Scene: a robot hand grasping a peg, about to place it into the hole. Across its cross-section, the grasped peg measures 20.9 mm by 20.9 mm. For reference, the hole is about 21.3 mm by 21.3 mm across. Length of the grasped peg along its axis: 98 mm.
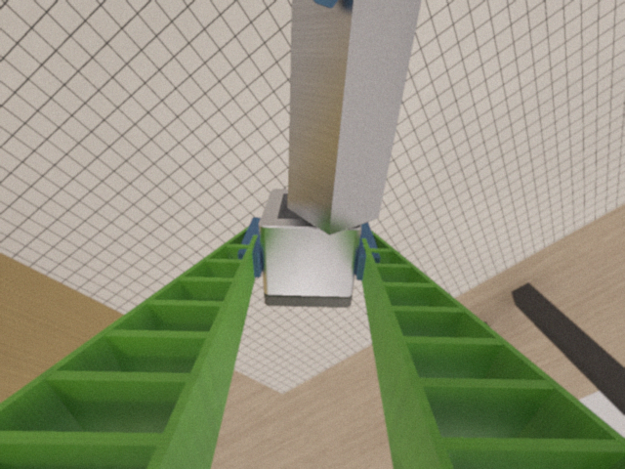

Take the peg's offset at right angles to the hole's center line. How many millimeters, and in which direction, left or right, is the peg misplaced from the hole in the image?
7.4 mm, right
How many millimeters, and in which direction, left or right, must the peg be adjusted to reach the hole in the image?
7.4 mm, left
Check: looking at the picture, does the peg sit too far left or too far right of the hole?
Too far right
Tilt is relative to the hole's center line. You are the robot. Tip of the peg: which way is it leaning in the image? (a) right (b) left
b
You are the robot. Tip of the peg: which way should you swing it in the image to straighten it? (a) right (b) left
a
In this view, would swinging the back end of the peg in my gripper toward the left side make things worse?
No
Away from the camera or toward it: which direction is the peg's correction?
Away from the camera.
